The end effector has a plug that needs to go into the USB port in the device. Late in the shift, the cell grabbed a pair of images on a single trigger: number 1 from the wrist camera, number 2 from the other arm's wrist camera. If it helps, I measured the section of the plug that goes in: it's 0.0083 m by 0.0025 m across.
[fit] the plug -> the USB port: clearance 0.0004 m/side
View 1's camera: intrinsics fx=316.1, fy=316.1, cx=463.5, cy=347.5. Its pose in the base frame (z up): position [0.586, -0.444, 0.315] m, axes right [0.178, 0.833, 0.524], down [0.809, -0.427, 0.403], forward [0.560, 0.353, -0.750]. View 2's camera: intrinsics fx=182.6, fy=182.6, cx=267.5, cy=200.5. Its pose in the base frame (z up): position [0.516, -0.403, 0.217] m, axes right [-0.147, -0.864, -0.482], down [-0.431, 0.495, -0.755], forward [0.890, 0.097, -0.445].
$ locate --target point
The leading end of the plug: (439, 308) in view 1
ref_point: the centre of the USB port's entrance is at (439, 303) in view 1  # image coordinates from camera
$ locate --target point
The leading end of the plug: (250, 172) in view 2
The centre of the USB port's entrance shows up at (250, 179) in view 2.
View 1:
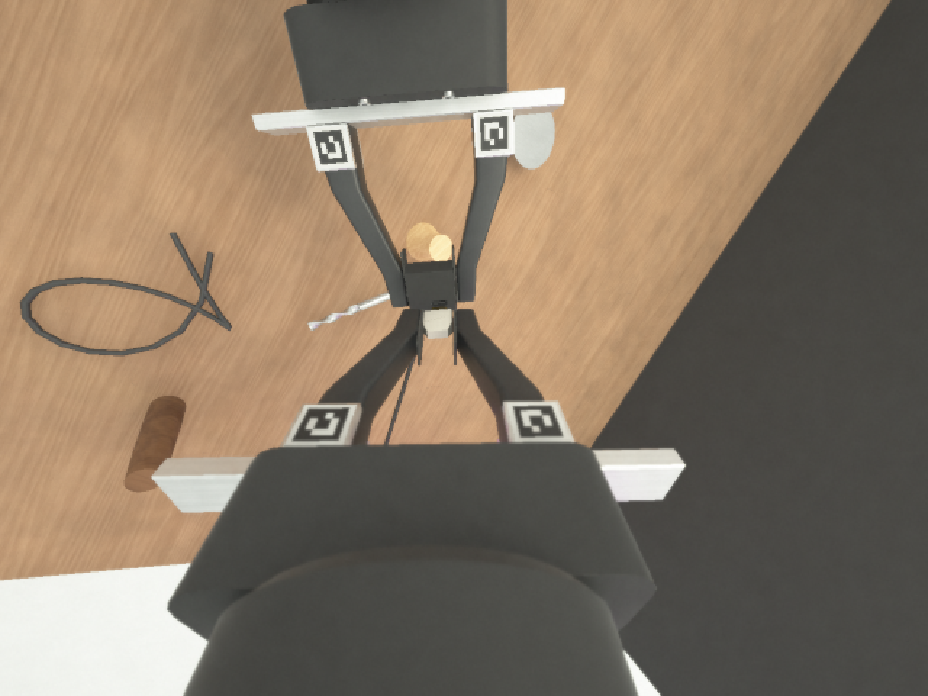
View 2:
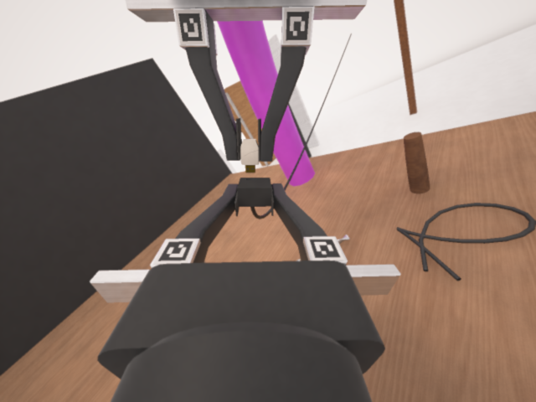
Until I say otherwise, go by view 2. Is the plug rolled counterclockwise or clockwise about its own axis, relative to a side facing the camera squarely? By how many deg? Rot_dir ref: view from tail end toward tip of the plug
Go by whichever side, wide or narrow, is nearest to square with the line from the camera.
Hard to tell from this view: somewhere between 22 deg clockwise and 23 deg counterclockwise. I'd look again from closer, or from another side.
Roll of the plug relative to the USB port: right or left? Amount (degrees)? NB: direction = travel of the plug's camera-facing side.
0 deg
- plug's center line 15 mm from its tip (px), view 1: (438, 323)
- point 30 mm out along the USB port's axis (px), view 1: (437, 332)
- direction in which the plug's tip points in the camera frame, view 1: [-0.04, -0.56, 0.83]
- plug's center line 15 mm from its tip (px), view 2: (249, 153)
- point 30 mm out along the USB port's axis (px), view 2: (249, 141)
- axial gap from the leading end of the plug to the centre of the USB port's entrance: 5.8 mm
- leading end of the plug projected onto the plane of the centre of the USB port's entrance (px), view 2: (250, 179)
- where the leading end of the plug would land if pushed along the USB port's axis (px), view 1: (439, 303)
